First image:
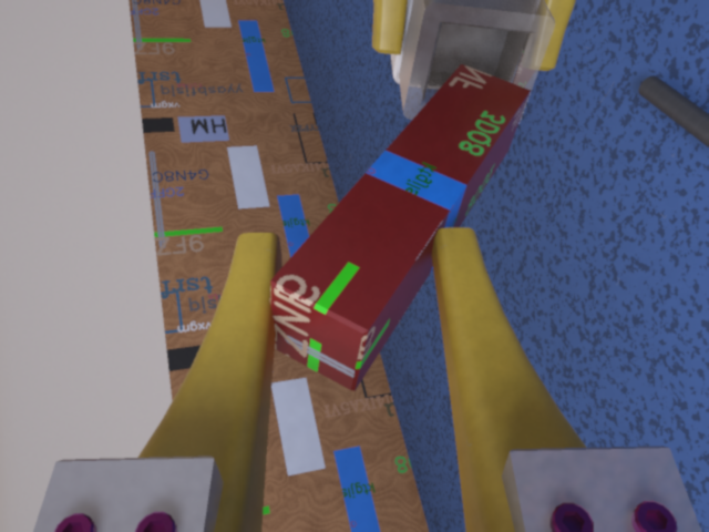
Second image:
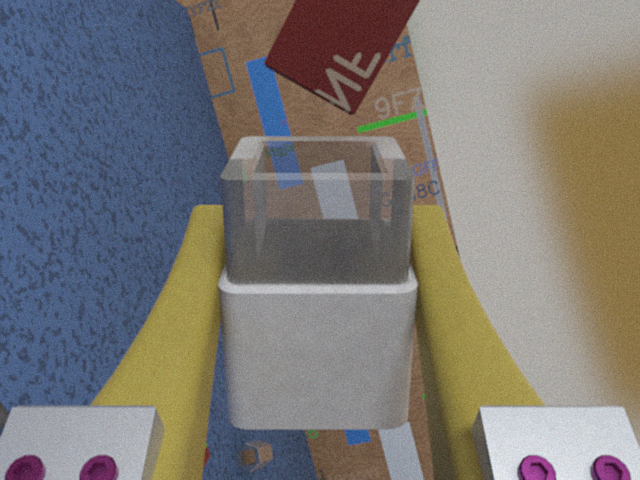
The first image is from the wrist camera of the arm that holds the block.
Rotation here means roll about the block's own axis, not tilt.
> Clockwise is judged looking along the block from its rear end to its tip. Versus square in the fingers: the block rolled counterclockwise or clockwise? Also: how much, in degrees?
Clockwise, 9°
